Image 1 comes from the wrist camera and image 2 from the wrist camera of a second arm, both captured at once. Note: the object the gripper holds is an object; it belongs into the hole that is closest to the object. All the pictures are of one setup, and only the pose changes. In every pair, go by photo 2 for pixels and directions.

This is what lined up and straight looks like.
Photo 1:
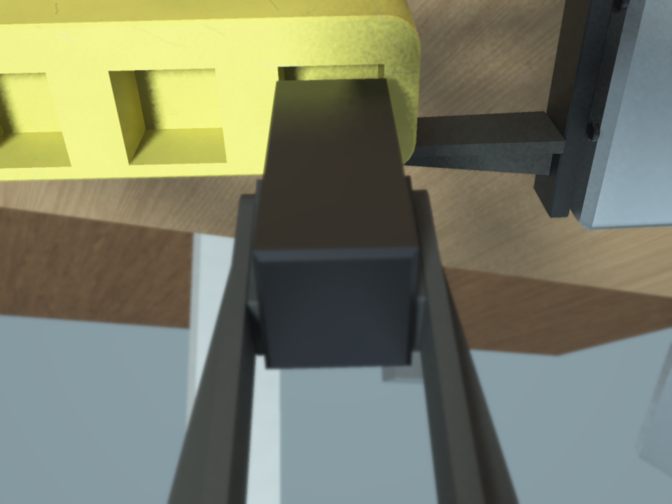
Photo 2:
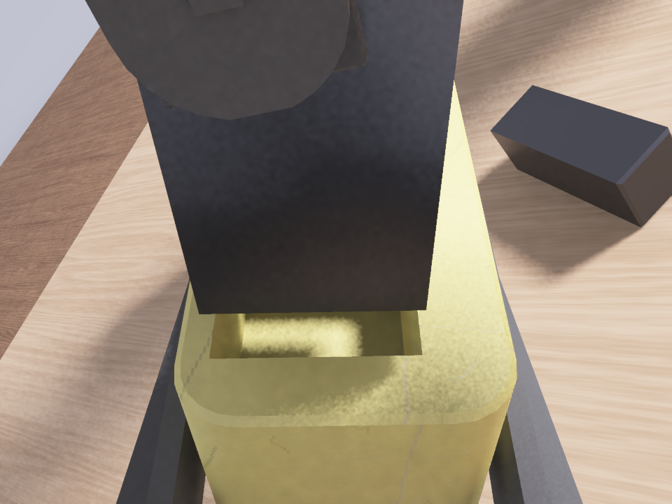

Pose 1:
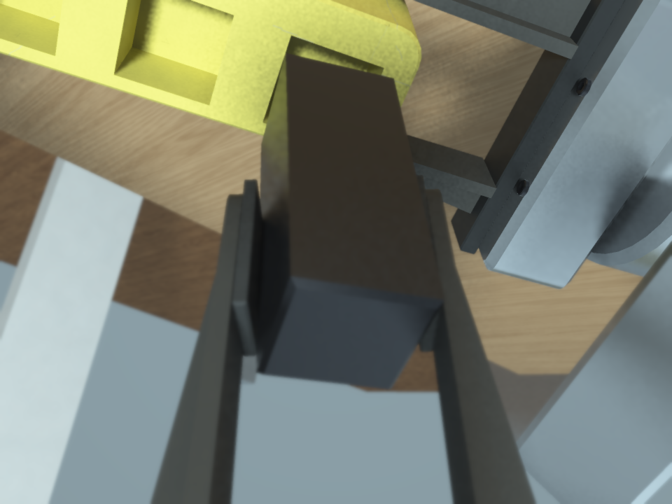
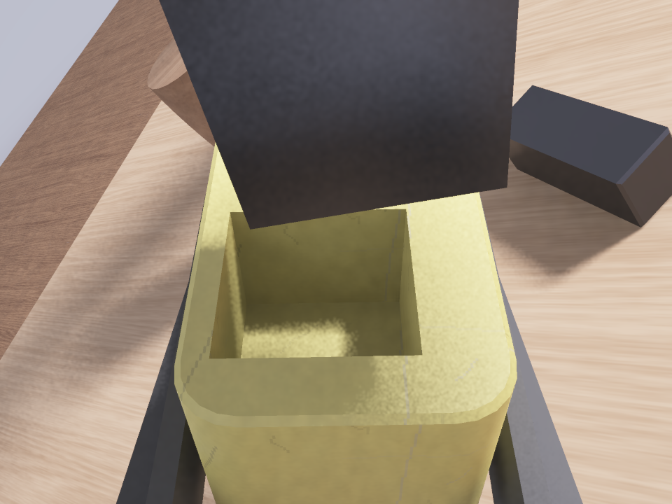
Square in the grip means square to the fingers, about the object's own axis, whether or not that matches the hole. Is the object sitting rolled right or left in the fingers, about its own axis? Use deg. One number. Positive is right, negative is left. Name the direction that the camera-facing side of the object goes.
-17.5

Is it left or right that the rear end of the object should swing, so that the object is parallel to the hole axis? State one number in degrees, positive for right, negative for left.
7.7

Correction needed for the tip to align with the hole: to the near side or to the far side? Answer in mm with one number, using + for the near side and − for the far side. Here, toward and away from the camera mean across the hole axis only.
1.2

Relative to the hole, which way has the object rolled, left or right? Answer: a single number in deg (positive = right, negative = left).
3.8

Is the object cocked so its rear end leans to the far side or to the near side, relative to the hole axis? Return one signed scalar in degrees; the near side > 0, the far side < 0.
5.7
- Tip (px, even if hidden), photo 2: x=364, y=130
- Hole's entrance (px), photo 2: x=316, y=276
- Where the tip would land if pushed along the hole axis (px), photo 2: x=362, y=268

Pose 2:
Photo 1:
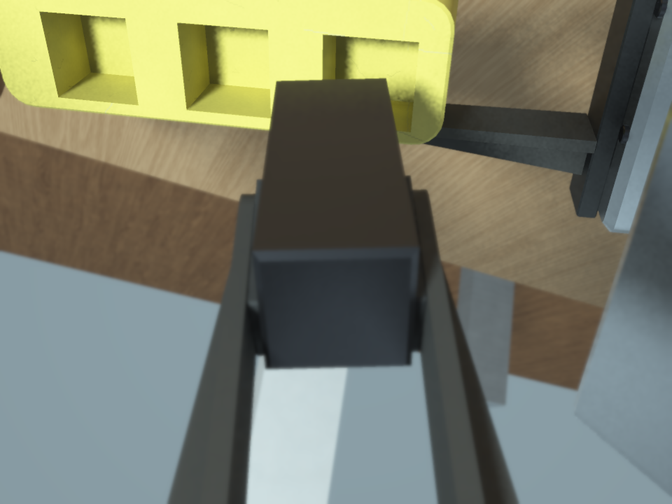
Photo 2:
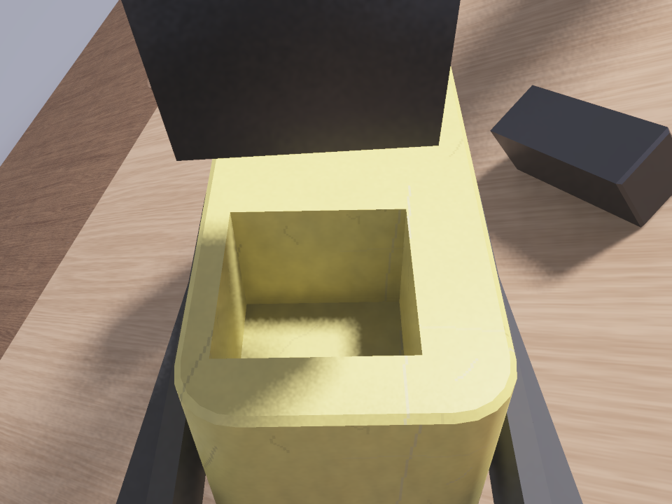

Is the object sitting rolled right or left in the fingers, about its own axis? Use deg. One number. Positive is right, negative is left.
0.0

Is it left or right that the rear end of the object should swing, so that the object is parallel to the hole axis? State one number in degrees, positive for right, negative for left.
1.1

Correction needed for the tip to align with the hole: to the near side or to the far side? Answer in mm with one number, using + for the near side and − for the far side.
4.4

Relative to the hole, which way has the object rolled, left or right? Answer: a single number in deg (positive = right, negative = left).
2.4

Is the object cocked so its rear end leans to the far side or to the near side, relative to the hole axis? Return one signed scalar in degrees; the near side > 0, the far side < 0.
11.0
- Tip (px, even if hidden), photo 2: x=304, y=70
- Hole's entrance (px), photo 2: x=316, y=276
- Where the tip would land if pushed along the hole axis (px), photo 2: x=315, y=251

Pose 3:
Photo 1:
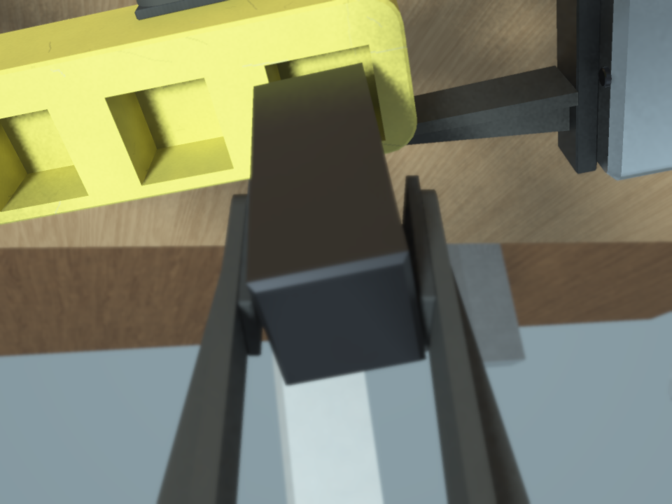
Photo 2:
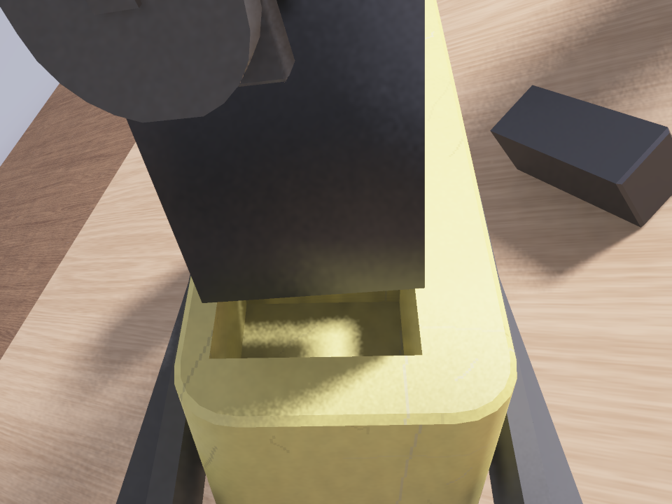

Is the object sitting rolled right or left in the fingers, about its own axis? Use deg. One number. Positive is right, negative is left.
10.1

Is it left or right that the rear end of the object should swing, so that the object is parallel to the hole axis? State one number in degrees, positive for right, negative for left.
4.6

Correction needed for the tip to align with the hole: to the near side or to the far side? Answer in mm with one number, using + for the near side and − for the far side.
1.9

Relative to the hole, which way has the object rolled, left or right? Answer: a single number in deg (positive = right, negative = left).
0.1

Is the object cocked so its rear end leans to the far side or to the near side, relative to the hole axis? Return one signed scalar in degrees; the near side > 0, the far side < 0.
2.4
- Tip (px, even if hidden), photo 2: x=314, y=221
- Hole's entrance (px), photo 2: x=316, y=276
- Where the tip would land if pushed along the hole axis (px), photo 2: x=317, y=265

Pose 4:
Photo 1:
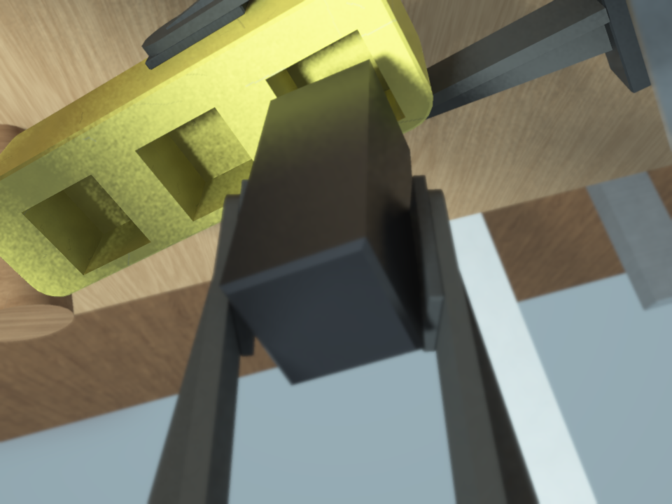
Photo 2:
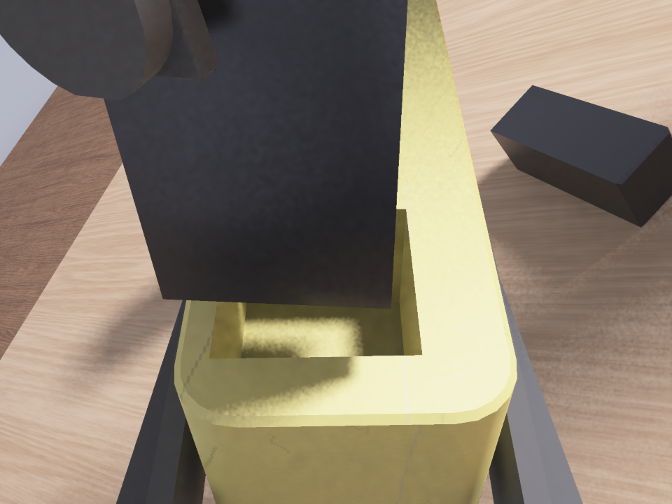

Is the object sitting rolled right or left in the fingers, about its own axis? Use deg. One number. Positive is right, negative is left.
23.7

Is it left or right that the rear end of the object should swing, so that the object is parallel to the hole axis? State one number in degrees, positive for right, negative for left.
-0.2

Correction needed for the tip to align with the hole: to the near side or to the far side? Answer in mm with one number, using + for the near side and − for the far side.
0.3

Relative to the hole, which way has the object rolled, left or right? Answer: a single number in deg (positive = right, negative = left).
-4.5

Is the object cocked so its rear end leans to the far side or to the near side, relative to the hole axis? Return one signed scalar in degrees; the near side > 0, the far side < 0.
-2.1
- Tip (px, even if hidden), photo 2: x=290, y=233
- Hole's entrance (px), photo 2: x=316, y=276
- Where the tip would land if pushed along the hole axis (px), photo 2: x=294, y=276
